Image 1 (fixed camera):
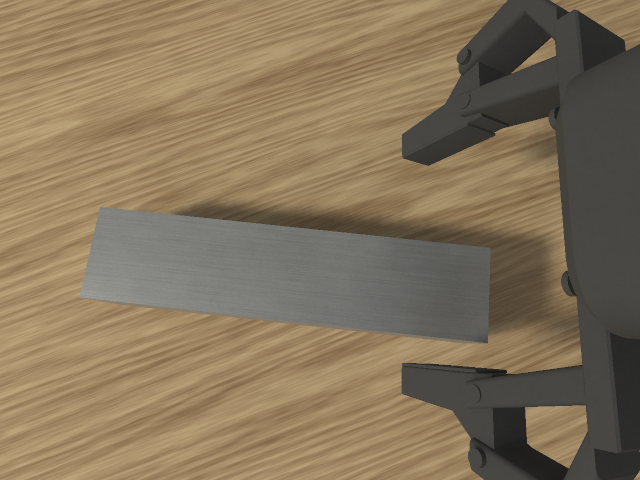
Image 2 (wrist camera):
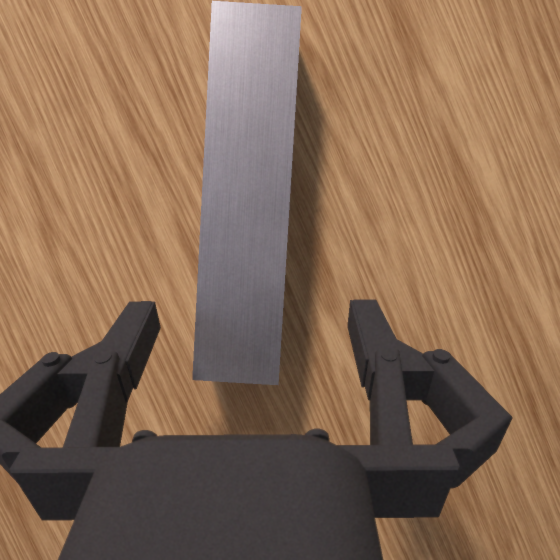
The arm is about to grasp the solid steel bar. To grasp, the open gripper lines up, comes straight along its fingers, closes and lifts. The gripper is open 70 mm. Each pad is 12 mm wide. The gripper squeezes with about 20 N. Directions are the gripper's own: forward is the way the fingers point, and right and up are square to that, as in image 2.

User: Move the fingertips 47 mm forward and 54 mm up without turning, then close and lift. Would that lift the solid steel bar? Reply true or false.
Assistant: false

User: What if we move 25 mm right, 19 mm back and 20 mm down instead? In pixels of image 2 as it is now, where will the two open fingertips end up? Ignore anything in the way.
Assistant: (224, 392) and (421, 391)

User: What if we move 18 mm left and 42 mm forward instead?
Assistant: (142, 259) and (295, 258)
